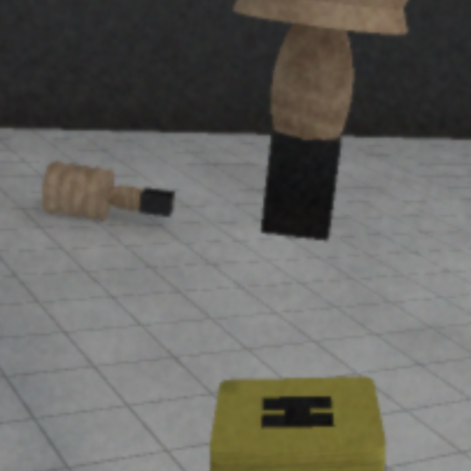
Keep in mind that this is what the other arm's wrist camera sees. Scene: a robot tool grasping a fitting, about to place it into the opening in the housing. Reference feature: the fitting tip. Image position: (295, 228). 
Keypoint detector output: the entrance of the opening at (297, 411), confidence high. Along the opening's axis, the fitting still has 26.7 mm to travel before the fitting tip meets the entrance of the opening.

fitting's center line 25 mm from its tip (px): (319, 30)
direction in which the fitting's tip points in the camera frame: [-0.13, 0.94, 0.30]
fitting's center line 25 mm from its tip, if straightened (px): (291, 28)
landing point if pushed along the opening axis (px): (298, 416)

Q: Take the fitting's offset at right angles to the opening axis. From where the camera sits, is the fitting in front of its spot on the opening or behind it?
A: in front

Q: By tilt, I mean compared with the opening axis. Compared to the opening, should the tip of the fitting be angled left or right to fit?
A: Right.

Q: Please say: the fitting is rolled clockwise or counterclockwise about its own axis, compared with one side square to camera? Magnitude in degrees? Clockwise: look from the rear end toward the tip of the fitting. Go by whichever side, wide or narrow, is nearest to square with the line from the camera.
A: counterclockwise, 1°

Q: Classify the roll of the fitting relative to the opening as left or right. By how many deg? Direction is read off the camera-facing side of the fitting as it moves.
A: left, 2°
